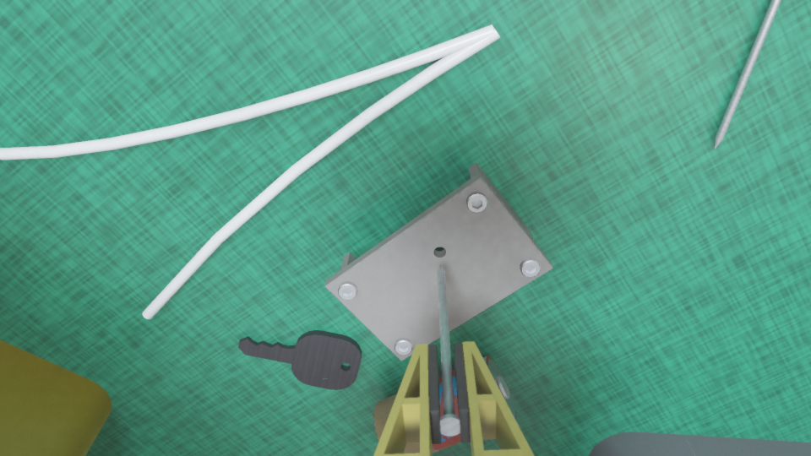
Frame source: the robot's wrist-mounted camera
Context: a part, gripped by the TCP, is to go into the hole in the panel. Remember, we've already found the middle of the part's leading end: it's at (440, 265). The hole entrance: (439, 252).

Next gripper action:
It's lined up and straight, so slide it straight in.
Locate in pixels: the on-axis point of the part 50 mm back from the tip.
(447, 378)
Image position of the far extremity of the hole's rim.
(440, 257)
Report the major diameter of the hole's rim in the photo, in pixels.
13 px
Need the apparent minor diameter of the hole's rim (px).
11 px
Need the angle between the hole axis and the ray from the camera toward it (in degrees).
30°
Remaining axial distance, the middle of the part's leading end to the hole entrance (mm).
7 mm
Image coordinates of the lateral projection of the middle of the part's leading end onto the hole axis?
(440, 263)
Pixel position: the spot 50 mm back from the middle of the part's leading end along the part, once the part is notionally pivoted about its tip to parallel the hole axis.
(447, 378)
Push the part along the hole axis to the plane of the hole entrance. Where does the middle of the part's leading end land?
(439, 253)
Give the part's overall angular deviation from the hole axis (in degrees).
0°
